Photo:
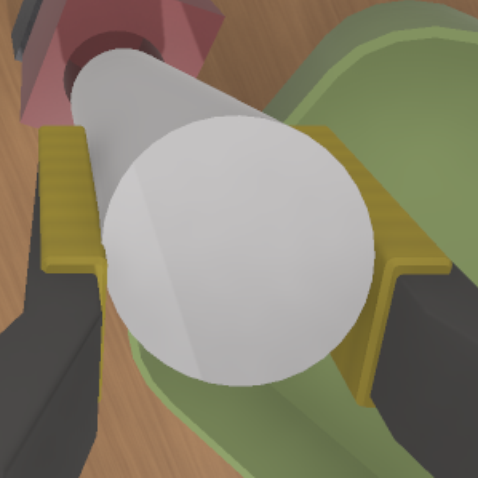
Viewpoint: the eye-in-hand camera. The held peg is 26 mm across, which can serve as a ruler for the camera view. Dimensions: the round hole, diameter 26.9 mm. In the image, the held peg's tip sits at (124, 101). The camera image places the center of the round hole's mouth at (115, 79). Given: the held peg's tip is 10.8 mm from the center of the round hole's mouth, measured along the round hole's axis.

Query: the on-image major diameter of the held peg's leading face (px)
108 px
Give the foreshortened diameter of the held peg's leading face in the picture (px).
106 px
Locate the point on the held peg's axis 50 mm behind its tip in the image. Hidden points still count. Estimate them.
(162, 151)
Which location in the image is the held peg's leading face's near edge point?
(107, 51)
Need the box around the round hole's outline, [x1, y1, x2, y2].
[63, 30, 166, 124]
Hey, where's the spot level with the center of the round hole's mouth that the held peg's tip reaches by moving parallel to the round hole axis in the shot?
(118, 82)
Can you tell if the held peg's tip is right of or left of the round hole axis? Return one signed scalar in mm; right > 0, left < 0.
0.5
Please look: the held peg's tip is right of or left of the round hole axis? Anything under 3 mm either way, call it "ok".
ok
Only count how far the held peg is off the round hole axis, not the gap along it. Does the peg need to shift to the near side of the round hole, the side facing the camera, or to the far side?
near
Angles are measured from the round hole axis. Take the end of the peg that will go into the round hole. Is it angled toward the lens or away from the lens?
Away from the lens
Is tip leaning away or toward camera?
away
